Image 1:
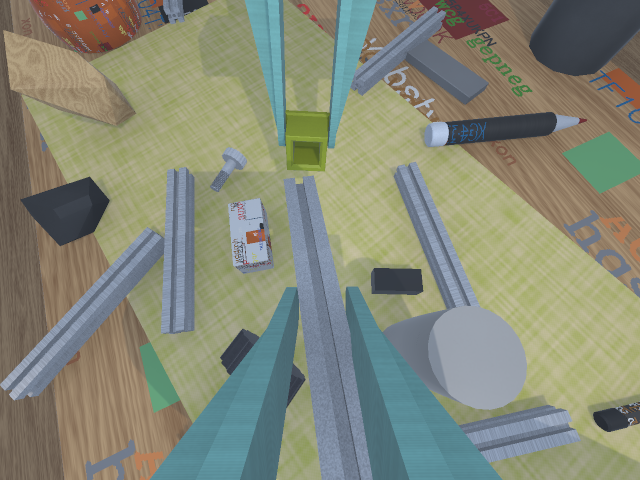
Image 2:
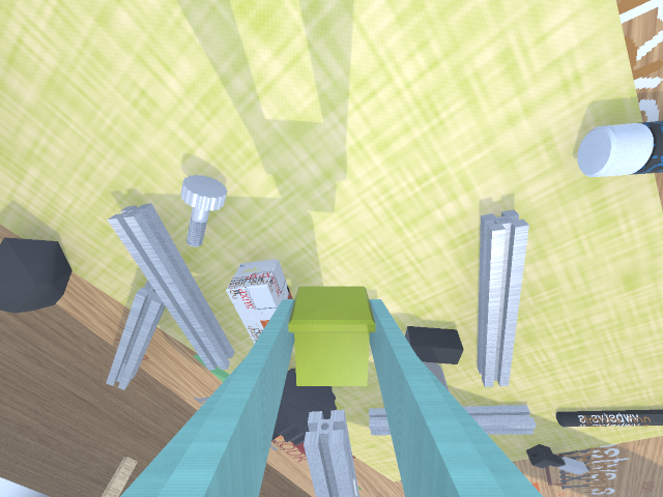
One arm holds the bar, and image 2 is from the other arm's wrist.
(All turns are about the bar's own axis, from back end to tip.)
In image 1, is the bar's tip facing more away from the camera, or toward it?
Away
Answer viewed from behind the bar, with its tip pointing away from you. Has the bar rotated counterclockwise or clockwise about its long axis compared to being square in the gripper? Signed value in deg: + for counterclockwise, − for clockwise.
0
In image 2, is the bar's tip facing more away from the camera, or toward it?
Toward
